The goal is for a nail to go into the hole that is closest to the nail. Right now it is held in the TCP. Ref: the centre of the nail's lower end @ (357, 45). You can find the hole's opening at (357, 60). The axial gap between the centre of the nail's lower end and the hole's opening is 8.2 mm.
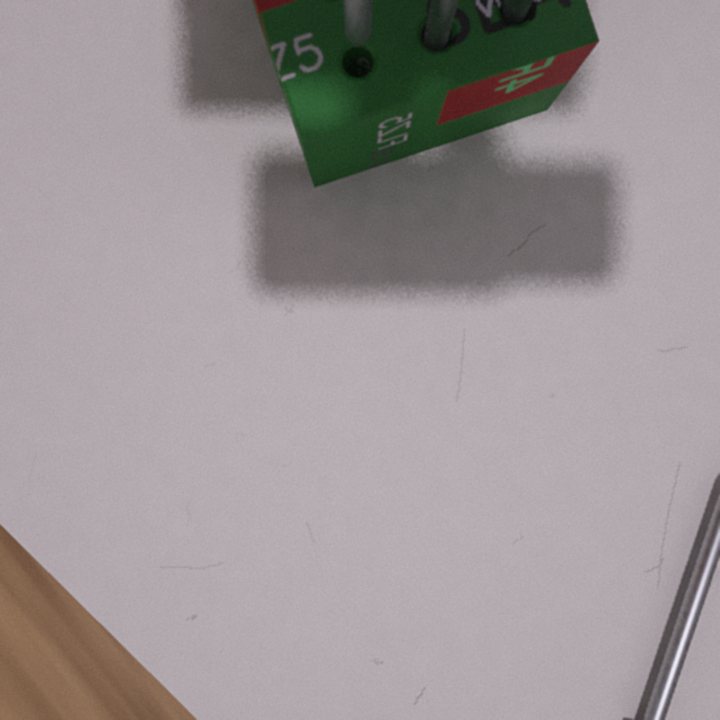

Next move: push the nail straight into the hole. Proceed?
Yes. It's lined up and straight, so push it straight in.
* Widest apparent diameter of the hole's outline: 32 px
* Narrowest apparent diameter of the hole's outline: 32 px
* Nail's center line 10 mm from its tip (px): (357, 21)
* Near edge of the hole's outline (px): (357, 76)
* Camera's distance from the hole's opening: 16.0 cm
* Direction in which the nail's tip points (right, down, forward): [-0.01, 0.00, 1.00]
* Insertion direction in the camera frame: [0.00, 0.00, 1.00]
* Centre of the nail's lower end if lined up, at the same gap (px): (357, 43)
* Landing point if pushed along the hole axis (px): (357, 62)
